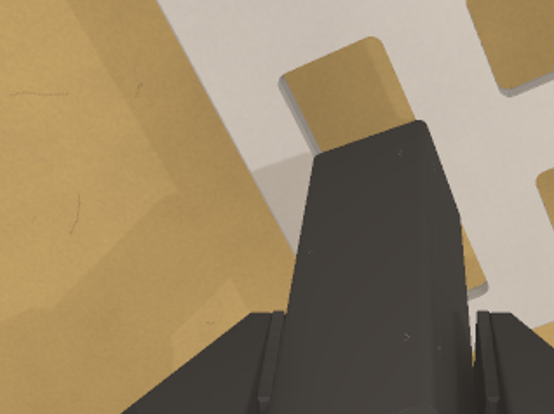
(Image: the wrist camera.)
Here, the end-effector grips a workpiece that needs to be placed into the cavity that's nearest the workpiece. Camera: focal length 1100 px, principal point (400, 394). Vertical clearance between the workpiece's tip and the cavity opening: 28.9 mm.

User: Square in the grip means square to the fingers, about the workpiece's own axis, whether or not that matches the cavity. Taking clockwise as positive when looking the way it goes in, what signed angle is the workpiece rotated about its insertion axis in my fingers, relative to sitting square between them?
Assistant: -20°
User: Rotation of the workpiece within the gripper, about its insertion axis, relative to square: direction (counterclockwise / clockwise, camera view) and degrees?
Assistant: counterclockwise, 20°
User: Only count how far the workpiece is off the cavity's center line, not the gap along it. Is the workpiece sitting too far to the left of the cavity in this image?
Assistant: No
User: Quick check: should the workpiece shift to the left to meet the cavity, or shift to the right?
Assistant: It should shift to the left.
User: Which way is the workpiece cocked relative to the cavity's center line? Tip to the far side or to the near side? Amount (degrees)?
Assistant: near side, 1 deg
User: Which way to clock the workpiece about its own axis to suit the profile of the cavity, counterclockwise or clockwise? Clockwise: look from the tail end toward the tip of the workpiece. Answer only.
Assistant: counterclockwise
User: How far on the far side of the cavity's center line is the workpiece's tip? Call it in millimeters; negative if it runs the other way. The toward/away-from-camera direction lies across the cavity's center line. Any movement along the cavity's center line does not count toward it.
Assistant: 0.5
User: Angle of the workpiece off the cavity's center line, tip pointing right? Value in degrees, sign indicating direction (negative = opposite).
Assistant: 1
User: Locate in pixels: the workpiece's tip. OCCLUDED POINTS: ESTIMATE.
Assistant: (388, 189)
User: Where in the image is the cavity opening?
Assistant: (349, 106)
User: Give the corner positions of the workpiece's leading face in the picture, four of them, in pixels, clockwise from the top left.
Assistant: (310, 156), (424, 117), (462, 222), (354, 257)
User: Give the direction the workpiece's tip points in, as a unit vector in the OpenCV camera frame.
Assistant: [0.01, -0.58, 0.82]
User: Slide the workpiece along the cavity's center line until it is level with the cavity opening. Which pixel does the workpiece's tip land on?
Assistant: (387, 112)
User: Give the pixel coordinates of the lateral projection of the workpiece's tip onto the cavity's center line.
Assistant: (343, 184)
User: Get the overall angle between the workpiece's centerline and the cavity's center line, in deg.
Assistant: 1 deg
